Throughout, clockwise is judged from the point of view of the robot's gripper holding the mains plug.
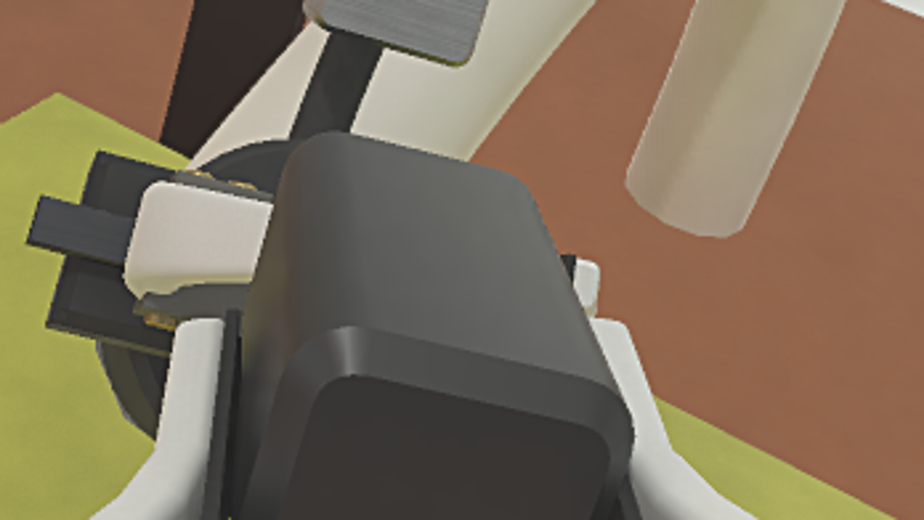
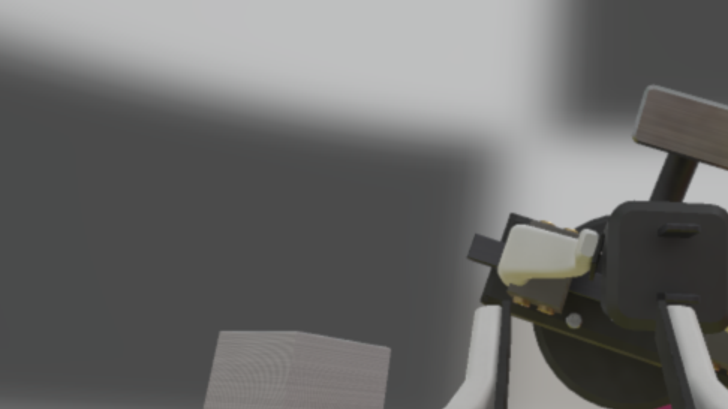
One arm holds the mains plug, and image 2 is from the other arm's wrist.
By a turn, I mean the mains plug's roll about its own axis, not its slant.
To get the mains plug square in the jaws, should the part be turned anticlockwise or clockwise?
Anticlockwise
